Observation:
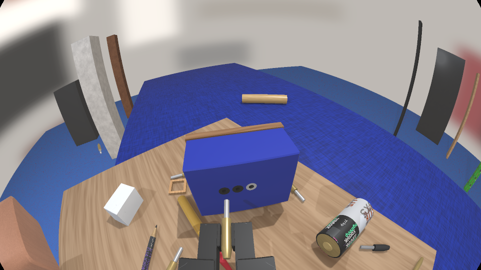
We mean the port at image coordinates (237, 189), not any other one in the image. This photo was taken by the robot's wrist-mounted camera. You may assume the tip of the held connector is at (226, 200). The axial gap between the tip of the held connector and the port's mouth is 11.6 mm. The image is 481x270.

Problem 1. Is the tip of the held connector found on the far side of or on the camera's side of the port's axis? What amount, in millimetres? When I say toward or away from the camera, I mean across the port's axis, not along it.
Camera's side, 2.8 mm
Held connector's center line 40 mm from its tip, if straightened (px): (234, 246)
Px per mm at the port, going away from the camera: 0.7
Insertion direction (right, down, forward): [-0.17, -0.54, 0.82]
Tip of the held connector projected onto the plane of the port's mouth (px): (225, 189)
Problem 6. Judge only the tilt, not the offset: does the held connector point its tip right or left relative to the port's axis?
Right
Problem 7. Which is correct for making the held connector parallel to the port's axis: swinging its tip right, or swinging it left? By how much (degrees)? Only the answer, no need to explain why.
Left, 7°
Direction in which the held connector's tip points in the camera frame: [-0.05, -0.55, 0.83]
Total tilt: 7°
